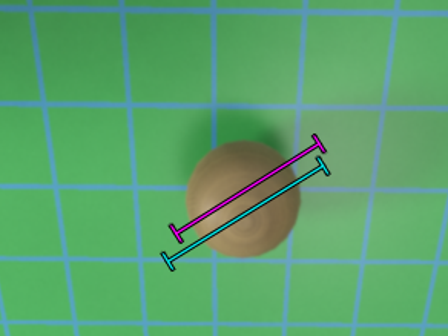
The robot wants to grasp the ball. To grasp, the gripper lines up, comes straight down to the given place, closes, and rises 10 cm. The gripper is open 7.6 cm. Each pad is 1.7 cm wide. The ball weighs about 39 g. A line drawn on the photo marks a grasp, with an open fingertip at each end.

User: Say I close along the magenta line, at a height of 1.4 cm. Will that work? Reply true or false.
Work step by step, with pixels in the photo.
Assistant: Open fingertips: (176, 233) and (319, 143)
Way in: clear.
The fingers overlap it by 3.6 cm from their tips.
Width at the pads: 4.9 cm
Once gripped, the pads press on it head-on.
Weight: about 39 g
Center of mass: (243, 200), 0.1 cm horizontally from the middle of where it's gripped
The pads can hold that.
Answer: true
